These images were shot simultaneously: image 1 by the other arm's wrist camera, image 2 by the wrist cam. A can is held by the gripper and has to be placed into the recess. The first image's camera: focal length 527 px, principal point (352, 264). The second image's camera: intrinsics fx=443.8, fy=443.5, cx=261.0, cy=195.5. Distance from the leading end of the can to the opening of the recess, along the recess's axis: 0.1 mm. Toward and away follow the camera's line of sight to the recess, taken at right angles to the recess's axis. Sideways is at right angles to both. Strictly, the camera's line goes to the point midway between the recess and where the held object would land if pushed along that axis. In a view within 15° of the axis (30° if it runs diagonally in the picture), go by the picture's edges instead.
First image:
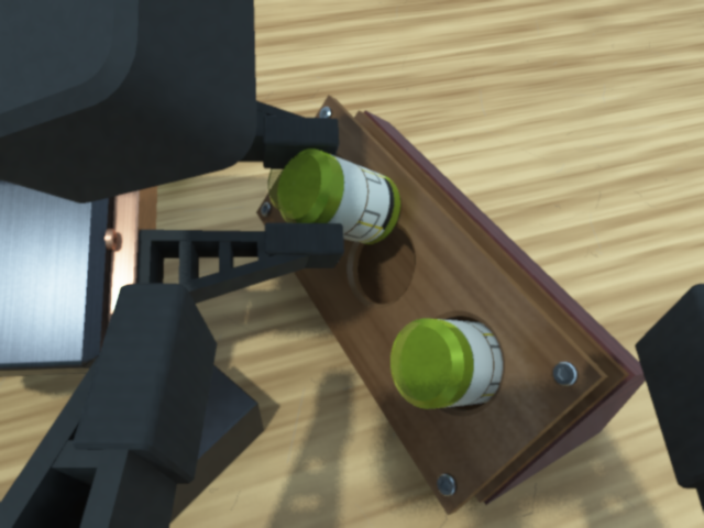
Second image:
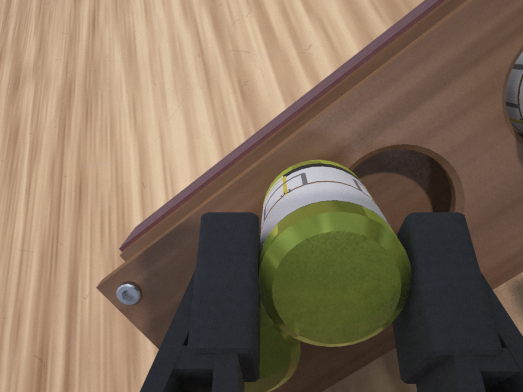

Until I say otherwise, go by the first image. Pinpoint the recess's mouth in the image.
(379, 263)

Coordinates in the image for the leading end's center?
(376, 210)

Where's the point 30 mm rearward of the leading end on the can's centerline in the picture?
(306, 188)

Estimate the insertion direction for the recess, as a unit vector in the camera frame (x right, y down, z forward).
[0.68, 0.13, 0.72]

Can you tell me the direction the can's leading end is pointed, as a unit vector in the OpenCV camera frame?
[0.68, 0.13, 0.72]

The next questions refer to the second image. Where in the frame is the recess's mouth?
(397, 209)

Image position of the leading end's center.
(315, 208)

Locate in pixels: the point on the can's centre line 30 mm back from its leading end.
(333, 279)

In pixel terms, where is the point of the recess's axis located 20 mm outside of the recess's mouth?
(429, 251)

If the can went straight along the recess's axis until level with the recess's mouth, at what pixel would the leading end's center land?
(315, 208)

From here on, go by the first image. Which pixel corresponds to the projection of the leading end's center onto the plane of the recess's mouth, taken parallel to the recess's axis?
(376, 210)

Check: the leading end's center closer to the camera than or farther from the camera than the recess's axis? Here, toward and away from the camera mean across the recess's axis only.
farther

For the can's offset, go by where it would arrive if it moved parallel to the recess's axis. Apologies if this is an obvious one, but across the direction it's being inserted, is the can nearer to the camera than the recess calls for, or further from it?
further

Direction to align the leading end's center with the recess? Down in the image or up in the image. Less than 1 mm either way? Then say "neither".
down
